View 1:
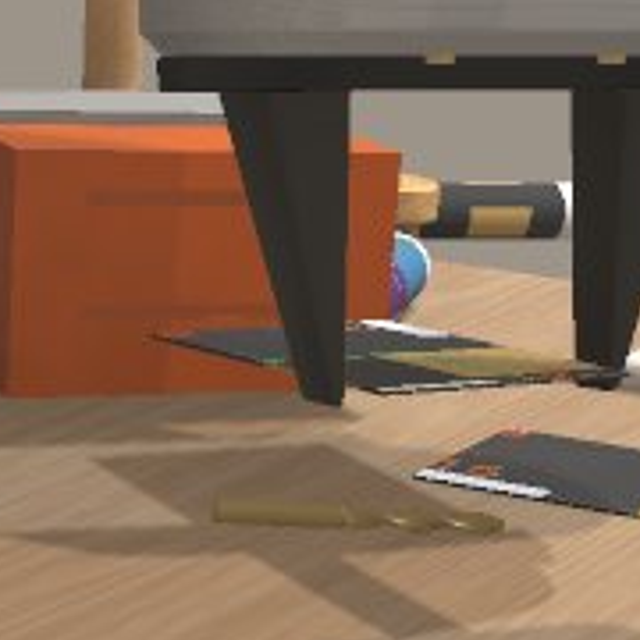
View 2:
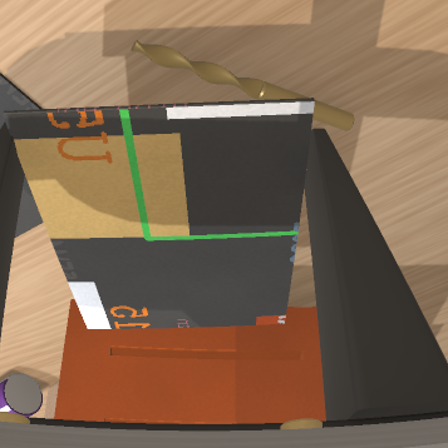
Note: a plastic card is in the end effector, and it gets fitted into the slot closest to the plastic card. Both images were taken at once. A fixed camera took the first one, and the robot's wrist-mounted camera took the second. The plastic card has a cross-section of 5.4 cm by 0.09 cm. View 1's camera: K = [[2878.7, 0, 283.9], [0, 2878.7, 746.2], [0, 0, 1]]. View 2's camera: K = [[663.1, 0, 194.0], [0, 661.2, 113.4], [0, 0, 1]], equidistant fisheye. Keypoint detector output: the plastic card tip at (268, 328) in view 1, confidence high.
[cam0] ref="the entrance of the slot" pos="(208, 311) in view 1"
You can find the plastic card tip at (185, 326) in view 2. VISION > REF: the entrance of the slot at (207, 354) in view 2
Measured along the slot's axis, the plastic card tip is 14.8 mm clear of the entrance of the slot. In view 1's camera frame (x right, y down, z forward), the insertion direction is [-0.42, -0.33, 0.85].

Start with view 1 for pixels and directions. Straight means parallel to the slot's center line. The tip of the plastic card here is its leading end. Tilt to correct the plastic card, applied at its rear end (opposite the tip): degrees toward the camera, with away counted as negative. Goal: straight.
2.6°
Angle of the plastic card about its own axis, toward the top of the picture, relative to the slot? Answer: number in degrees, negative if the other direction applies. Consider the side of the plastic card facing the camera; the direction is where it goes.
-1.2
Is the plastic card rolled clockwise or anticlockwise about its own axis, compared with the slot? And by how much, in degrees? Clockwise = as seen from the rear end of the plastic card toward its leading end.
Anticlockwise, 1.2 deg
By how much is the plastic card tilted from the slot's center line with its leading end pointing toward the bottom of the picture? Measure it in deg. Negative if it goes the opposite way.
+6.6
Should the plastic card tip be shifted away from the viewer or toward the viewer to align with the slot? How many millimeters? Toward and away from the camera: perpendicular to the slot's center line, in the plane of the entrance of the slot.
Toward, 6 mm
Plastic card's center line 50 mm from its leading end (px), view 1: (401, 359)
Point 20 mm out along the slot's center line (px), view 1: (248, 331)
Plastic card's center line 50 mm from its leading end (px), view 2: (171, 225)
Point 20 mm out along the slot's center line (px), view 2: (211, 319)
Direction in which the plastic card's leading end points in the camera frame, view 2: [0.05, 0.69, 0.72]
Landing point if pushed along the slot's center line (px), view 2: (184, 351)
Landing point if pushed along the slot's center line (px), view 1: (238, 314)
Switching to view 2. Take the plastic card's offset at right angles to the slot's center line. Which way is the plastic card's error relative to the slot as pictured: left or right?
Left
